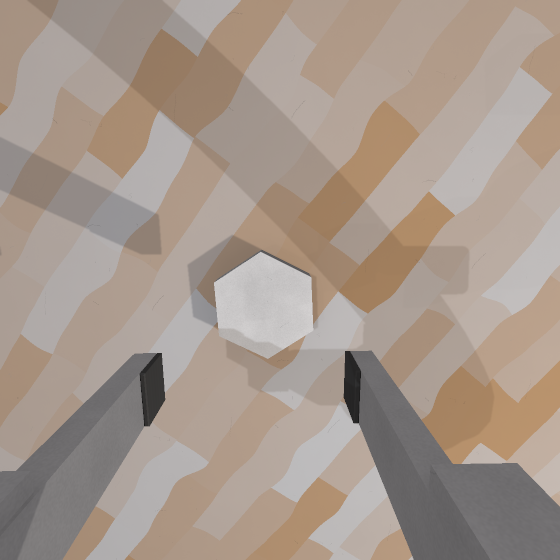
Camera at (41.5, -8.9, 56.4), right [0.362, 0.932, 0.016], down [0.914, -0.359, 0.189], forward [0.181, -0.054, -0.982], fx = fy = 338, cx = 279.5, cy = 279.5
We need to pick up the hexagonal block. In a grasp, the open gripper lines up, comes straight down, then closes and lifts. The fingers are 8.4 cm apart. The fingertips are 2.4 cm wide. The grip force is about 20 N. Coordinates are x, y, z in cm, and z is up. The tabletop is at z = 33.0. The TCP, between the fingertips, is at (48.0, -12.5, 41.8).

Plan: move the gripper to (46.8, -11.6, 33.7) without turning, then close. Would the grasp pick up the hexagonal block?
Yes

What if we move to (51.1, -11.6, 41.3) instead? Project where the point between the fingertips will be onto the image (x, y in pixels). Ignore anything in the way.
(294, 419)

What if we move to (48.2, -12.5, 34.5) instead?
(260, 328)

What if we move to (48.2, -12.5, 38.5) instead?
(259, 351)

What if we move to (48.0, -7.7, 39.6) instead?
(341, 324)

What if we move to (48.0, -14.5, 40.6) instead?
(218, 378)

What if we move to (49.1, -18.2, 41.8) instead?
(151, 435)

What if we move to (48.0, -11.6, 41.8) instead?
(271, 369)
